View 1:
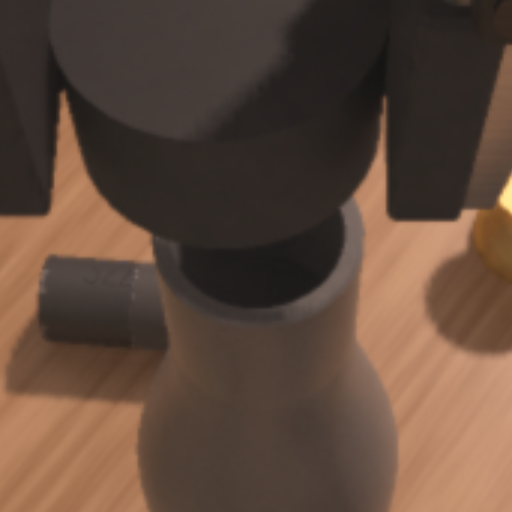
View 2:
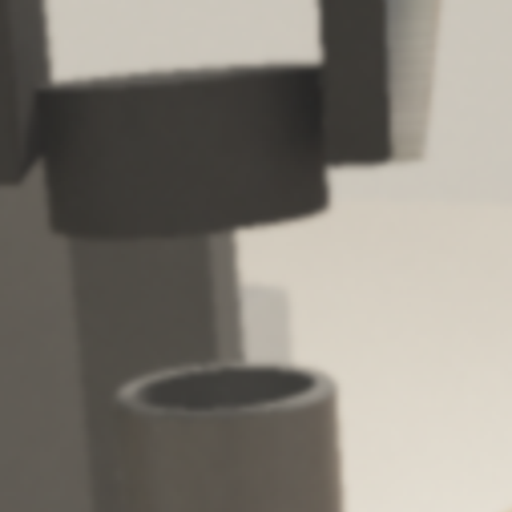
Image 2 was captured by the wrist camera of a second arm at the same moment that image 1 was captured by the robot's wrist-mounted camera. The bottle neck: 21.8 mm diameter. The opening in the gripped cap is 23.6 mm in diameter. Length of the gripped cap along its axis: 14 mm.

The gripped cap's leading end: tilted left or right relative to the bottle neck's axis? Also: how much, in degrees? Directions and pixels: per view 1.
Right, 1 degree
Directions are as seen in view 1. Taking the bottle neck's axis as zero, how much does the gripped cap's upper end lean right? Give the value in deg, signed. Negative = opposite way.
-1
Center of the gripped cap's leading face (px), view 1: (229, 125)
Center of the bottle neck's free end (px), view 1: (257, 232)
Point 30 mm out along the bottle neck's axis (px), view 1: (247, 12)
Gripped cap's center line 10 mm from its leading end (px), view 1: (222, 40)
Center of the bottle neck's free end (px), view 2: (225, 387)
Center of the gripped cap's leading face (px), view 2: (190, 219)
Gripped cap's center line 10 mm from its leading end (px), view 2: (181, 113)
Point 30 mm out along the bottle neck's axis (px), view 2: (202, 75)
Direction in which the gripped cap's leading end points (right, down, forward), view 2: [0.08, 0.97, 0.22]
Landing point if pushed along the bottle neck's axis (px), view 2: (203, 389)
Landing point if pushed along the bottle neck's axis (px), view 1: (237, 232)
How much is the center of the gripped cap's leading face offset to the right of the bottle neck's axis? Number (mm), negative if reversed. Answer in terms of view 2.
-2.1
